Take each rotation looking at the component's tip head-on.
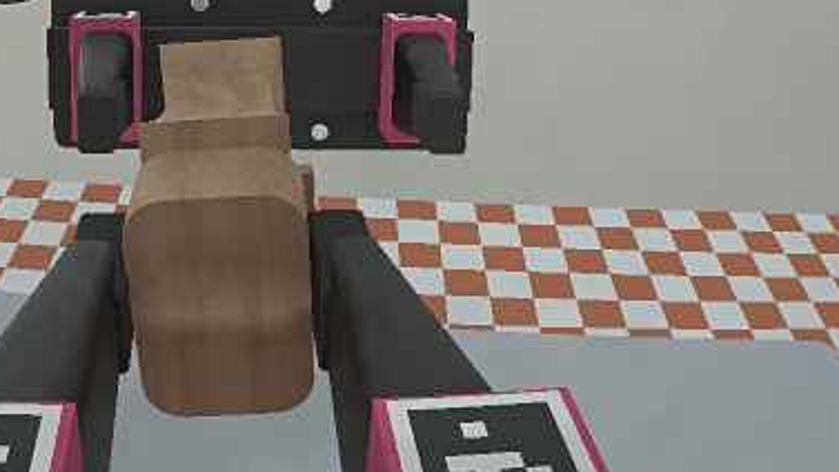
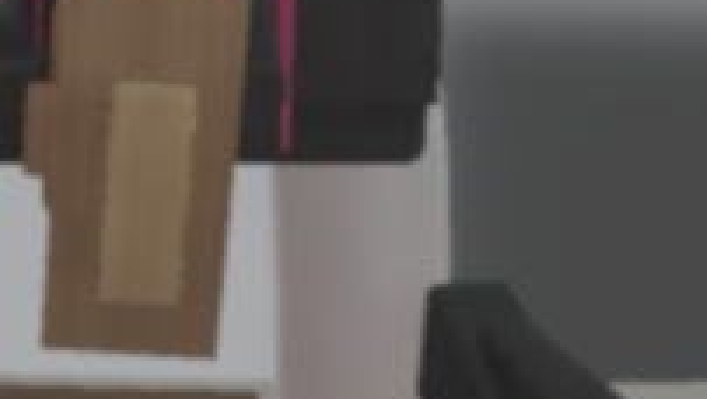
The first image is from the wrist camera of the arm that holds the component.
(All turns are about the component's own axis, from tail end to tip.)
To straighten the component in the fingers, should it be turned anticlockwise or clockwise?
Anticlockwise
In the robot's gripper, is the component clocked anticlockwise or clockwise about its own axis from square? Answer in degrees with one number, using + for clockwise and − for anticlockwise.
4
